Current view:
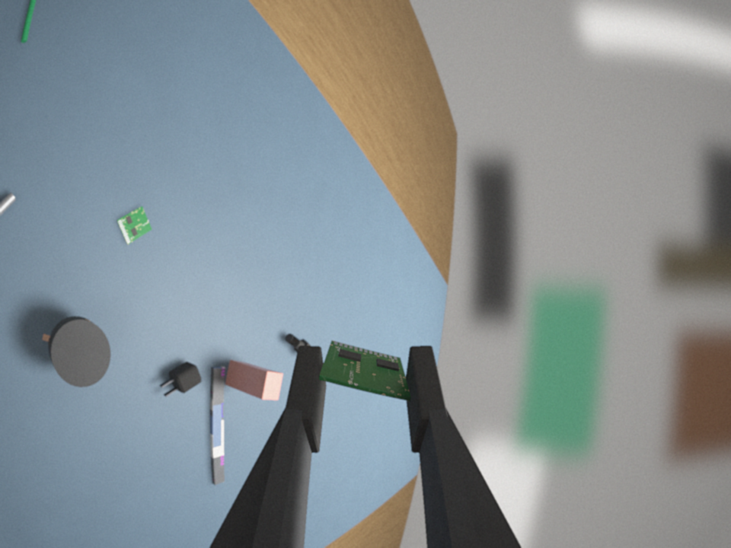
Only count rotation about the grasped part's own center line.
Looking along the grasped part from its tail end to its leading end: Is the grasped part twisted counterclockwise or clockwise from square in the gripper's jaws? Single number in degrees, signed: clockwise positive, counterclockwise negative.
15
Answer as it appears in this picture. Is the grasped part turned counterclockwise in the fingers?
No
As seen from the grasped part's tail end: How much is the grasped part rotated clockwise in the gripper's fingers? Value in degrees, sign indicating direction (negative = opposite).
15
